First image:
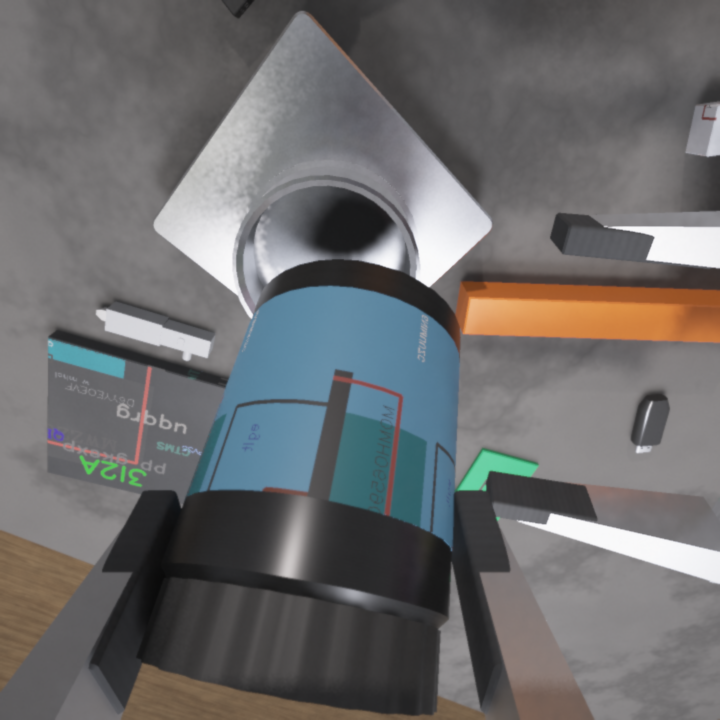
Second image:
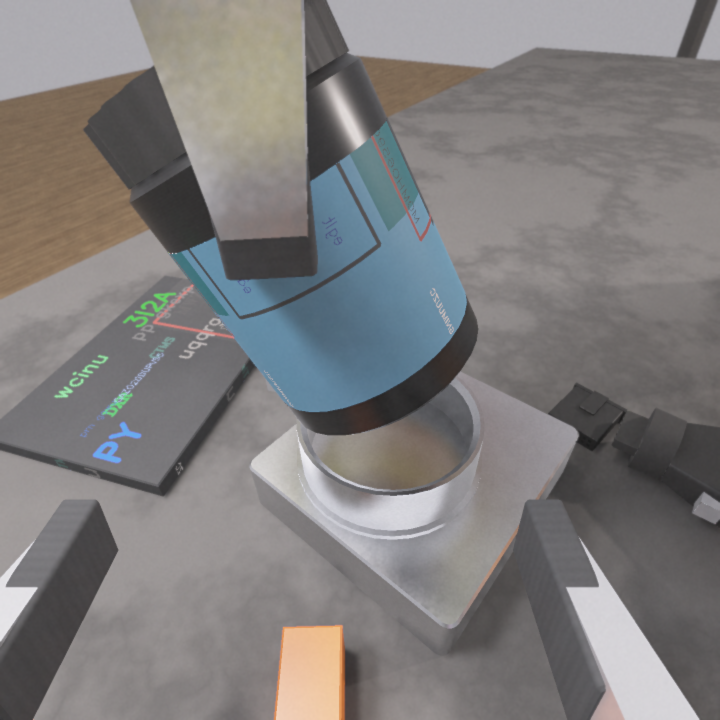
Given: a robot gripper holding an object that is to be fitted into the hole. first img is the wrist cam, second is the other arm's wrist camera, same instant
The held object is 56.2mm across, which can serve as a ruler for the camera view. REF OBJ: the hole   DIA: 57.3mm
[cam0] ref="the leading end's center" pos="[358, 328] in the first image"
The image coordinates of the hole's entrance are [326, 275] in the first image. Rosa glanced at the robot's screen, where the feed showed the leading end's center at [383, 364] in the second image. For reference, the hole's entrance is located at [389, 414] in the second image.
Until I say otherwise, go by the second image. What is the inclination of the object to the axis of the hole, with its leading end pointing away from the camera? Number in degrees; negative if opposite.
-7
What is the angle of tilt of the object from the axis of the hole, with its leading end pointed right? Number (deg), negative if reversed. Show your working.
Leading end at [383, 364]
30 mm back along its center line: [330, 275]
If it were straight, that would be at [384, 270]
The difference has a component of 55.7 px left
At about 4.09 px/mm, that's 55.7 / 4.09 = 13.6 mm
Its tail end leans asin(13.6 / 30) = 27° that way, so its leading end points right
Final answer: 27
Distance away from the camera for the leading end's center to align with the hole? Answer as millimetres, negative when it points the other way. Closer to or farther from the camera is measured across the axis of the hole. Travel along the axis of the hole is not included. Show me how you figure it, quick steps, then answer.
The second image: leading end at [383, 364], hole at [389, 414]
The first image: leading end at [358, 328], hole at [326, 275]
Let g be the gap along the axis, d the offset away from the second image's camera, and s the offset to the right in the second image
s ≈ -2.1 mm
In the second image it looks 13.9 mm out along the axis: 0.67 g + 0.74 d + 0.01 s = 13.9
In the first image it looks 11.3 mm across the axis (right is positive): -0.99 d - 0.1 s = 11.3
Solving: g = 33.1 mm, d = -11.2 mm
Final answer: 11.2
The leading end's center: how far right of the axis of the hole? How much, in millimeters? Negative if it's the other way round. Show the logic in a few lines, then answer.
Leading end at [383, 364], hole at [389, 414]
Gap along the axis ≈ 33.1 mm
Pushed straight in, it lands at [382, 439]
Its miss has a component of 6.4 px left
Scale that way ≈ 2.99 px/mm
Offset = 6.4 / 2.99 = 2.1 mm
Final answer: -2.1
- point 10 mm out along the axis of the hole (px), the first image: [324, 286]
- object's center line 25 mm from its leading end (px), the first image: [342, 407]
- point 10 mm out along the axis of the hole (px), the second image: [390, 393]
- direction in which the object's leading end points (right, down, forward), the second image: [0.47, 0.74, 0.48]
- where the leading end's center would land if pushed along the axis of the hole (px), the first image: [358, 285]
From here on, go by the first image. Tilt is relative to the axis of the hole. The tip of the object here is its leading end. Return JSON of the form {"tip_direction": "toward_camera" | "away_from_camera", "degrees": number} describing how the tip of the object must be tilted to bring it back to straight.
{"tip_direction": "away_from_camera", "degrees": 27}
